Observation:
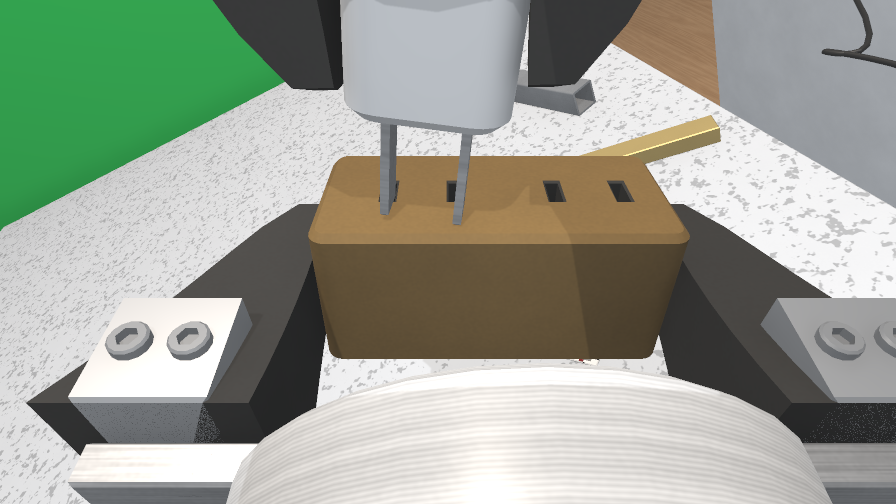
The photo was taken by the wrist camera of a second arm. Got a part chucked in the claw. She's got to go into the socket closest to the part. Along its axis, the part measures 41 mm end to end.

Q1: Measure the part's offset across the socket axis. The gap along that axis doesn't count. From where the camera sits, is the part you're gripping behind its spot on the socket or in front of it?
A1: In front
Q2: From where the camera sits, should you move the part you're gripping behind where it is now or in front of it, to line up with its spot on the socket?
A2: Behind
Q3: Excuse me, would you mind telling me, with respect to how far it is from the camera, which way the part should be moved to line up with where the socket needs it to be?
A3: Farther from the camera
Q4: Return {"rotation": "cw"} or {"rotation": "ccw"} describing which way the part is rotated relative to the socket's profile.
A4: {"rotation": "cw"}
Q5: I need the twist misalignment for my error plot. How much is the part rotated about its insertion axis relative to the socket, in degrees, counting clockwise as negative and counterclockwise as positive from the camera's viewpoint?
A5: -6.6°
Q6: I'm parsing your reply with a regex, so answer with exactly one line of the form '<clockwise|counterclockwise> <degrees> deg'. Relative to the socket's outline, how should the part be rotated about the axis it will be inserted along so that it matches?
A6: counterclockwise 6.6 deg
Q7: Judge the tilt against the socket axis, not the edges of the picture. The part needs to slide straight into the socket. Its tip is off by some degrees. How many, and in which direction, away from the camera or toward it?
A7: 3.1 degrees, away from the camera.
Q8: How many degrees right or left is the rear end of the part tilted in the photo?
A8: 4.6° right.
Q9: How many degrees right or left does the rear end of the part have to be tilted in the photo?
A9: 4.6° left.
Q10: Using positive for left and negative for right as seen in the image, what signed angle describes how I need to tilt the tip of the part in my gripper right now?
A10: -4.6°
